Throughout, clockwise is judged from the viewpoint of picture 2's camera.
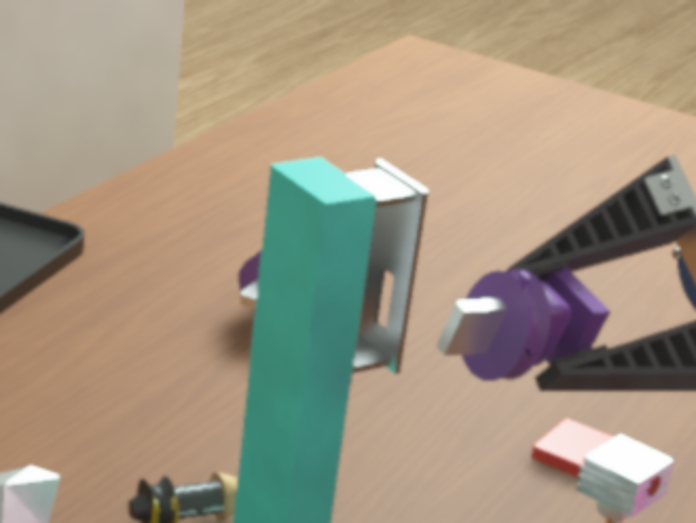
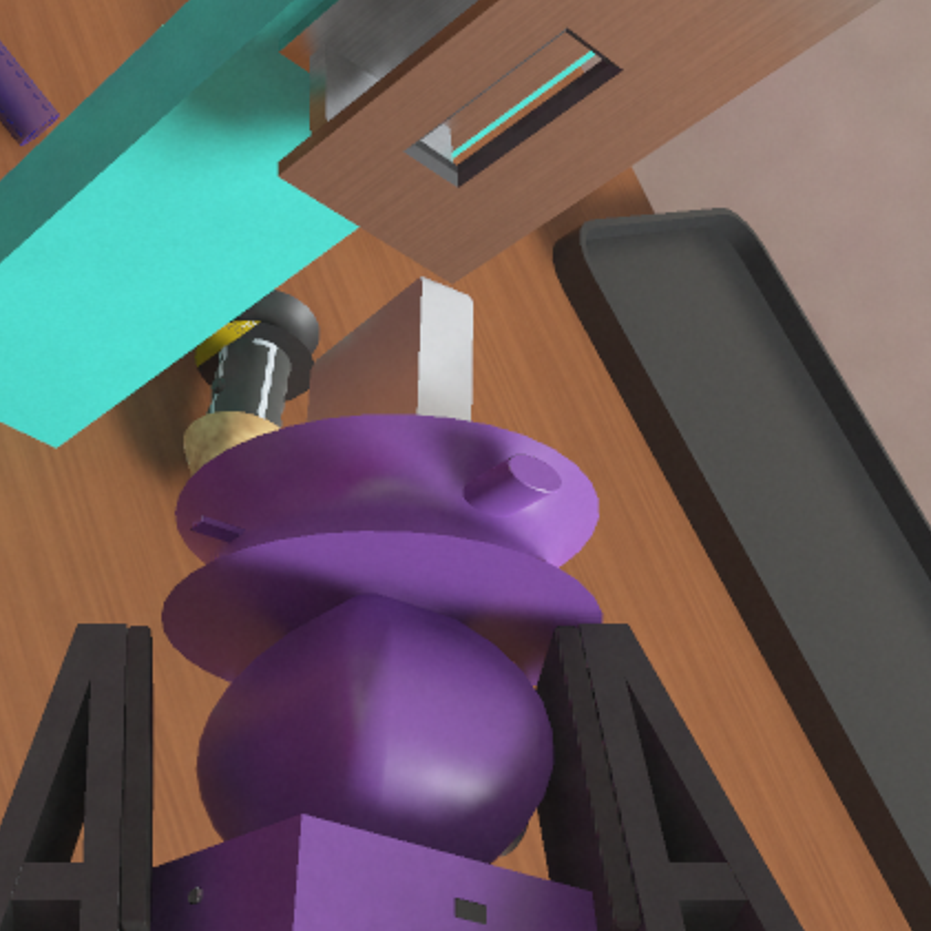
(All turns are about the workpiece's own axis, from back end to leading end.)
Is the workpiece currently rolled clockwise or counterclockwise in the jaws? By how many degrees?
clockwise, 27°
